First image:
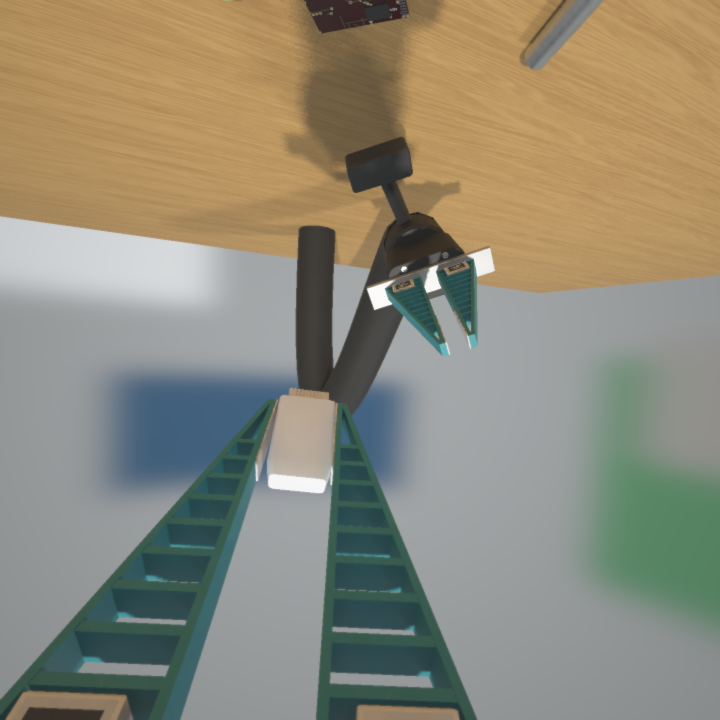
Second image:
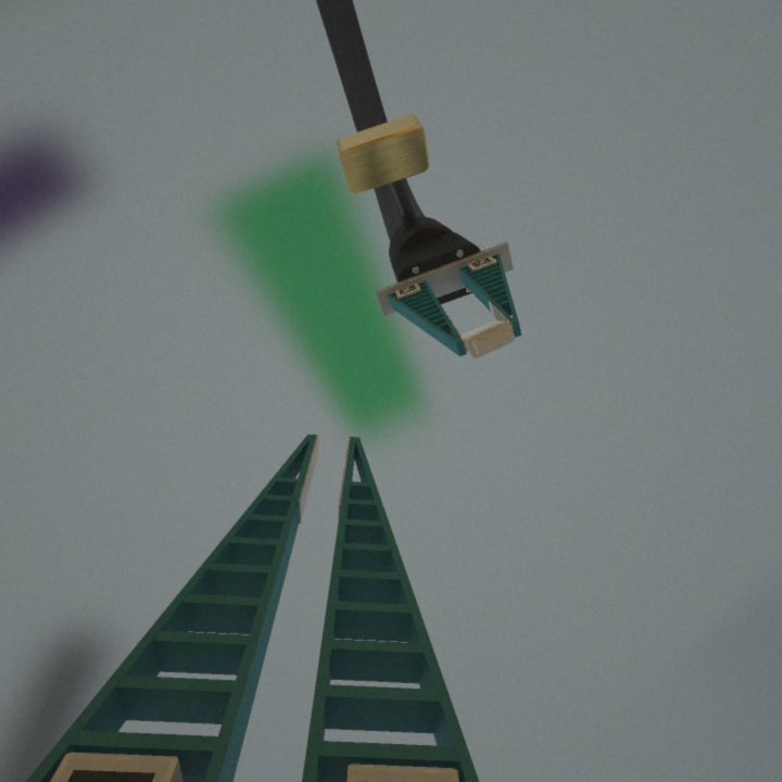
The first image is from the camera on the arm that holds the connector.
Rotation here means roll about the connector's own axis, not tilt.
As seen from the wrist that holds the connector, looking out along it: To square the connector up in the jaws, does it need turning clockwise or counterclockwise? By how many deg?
Counterclockwise, 5.5°
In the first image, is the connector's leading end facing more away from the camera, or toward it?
Away
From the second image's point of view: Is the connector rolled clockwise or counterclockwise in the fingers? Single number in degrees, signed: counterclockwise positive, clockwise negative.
5.5
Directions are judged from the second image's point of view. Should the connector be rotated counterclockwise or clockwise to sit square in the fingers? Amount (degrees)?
Clockwise, 5.5°
